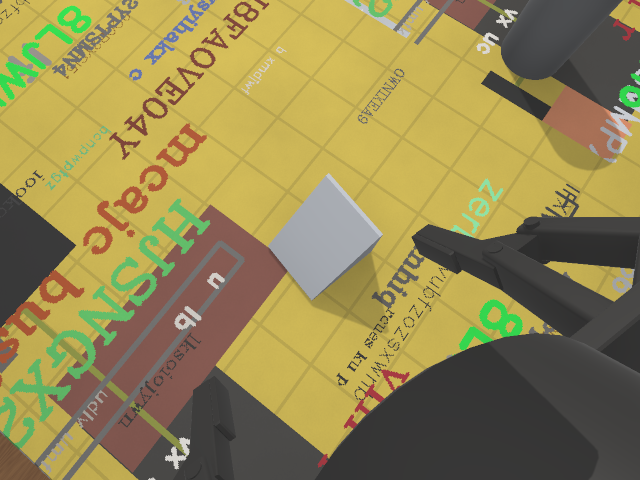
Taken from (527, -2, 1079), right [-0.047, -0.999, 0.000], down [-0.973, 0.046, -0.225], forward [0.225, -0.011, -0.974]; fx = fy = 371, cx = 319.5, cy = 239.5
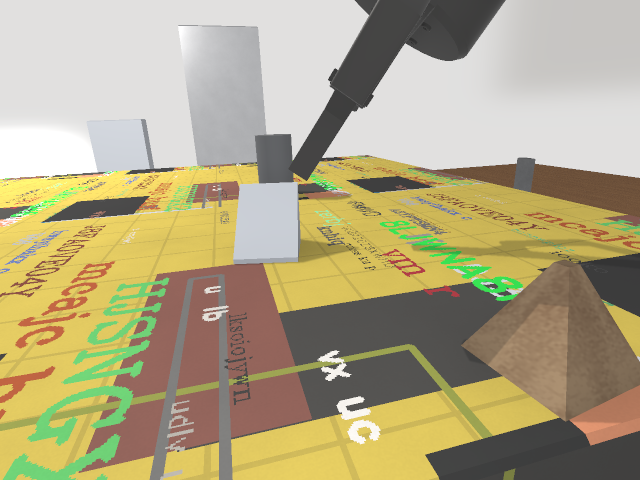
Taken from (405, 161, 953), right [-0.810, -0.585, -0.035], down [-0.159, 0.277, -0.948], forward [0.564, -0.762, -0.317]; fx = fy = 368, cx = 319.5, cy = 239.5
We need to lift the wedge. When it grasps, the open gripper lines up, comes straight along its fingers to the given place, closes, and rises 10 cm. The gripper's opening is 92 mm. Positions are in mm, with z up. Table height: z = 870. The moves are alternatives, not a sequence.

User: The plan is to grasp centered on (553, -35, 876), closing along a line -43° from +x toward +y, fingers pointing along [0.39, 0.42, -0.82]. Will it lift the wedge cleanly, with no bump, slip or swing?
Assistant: No

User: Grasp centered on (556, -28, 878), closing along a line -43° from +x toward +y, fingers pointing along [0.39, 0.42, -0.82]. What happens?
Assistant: A finger catches its edge, and pushes it aside.
